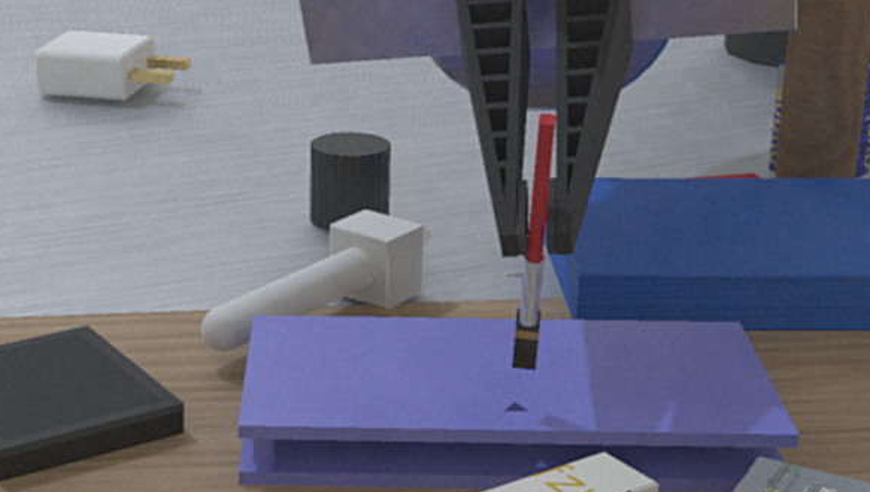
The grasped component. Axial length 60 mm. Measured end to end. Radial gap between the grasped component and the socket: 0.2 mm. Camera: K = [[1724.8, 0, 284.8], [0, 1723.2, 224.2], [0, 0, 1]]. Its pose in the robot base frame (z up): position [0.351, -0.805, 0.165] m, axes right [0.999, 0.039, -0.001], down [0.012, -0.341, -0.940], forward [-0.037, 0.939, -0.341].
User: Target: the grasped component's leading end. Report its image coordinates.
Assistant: (523, 366)
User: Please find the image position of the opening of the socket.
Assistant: (516, 408)
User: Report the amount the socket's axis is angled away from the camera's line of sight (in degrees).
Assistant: 64 deg
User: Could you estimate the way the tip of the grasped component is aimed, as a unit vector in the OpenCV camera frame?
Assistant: [-0.04, 0.94, 0.35]
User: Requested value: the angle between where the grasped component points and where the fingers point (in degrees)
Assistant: 74 deg
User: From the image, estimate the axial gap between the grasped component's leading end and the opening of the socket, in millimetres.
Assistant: 10.6 mm
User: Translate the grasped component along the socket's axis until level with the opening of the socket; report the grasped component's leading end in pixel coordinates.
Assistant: (521, 407)
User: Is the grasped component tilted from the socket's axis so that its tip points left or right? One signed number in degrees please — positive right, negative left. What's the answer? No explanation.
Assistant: -2
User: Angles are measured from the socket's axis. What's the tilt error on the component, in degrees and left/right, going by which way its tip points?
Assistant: 2° left
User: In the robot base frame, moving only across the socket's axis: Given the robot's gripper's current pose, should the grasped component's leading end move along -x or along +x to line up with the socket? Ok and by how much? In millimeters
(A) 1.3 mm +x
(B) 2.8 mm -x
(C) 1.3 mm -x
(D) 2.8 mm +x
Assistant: C
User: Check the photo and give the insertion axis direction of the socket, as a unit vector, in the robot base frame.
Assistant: [0.00, 0.00, -1.00]
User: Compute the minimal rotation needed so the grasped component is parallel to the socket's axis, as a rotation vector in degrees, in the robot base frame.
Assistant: [-1, -2, 0]
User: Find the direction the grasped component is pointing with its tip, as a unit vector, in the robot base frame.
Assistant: [-0.04, 0.01, -1.00]
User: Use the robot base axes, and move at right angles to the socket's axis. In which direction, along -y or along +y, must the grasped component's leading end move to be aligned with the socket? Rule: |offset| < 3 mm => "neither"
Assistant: neither
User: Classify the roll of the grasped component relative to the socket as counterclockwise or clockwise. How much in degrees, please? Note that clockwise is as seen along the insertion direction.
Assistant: Can't tell exactly from this view: somewhere between 20 deg clockwise and 10 deg counterclockwise. I'd look again from closer, or from another side.
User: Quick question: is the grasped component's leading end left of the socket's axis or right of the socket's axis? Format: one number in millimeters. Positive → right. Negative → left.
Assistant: 1.3
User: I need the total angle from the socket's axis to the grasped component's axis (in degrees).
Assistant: 2 deg
